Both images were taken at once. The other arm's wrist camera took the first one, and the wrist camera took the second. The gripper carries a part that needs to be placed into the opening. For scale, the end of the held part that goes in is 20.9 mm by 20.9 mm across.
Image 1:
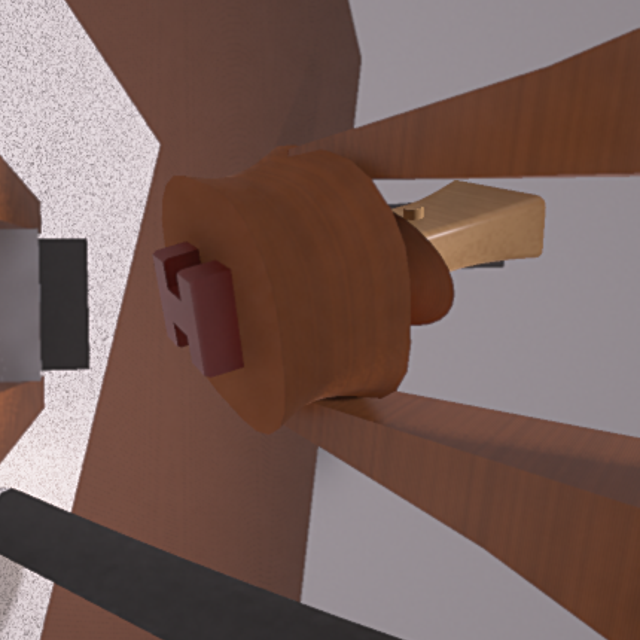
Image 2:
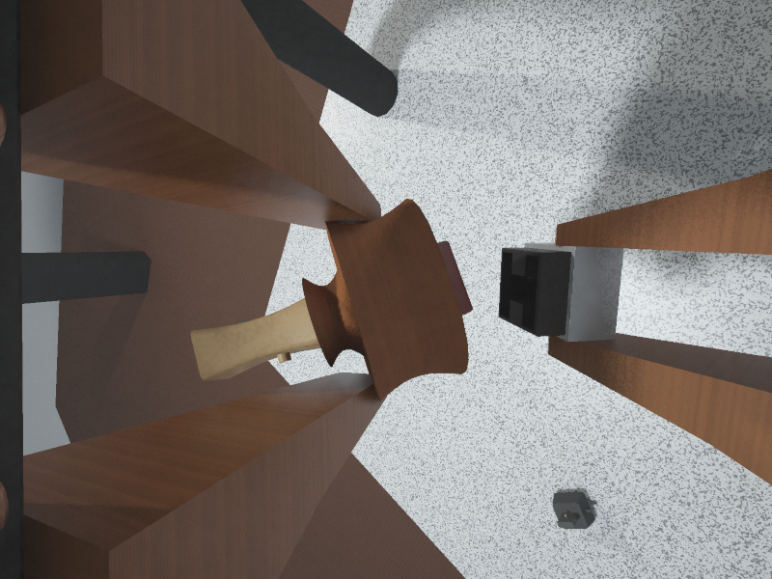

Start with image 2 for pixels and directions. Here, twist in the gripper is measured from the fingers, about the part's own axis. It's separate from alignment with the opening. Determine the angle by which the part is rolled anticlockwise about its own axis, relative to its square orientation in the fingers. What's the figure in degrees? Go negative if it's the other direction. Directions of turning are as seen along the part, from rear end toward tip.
10

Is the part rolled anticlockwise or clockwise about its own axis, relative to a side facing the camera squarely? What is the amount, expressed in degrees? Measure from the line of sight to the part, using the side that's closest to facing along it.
8° anticlockwise

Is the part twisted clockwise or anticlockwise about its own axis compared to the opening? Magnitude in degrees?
21° anticlockwise

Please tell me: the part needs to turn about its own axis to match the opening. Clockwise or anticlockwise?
clockwise

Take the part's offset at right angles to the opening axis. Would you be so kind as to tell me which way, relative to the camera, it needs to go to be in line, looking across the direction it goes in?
Toward the camera

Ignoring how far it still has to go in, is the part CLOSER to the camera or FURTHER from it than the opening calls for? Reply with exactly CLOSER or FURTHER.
FURTHER

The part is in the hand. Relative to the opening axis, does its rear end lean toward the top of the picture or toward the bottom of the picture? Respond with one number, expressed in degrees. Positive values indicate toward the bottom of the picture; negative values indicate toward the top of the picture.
15

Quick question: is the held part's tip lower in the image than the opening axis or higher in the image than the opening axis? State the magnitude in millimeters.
2.4 mm higher

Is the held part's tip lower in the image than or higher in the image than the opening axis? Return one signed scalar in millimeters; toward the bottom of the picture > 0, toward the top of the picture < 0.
-2.4

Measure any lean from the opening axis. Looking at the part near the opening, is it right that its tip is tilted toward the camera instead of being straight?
Yes

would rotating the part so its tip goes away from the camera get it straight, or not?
yes
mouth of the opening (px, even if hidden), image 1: [80, 303]
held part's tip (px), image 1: [177, 312]
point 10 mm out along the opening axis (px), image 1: [129, 302]
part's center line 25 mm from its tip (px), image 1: [290, 278]
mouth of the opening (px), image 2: [517, 288]
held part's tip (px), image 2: [452, 282]
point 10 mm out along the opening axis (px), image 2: [486, 289]
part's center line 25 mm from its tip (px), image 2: [372, 307]
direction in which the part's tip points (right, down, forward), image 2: [0.95, -0.29, 0.13]
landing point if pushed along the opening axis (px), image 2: [514, 281]
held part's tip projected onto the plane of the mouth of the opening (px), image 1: [79, 314]
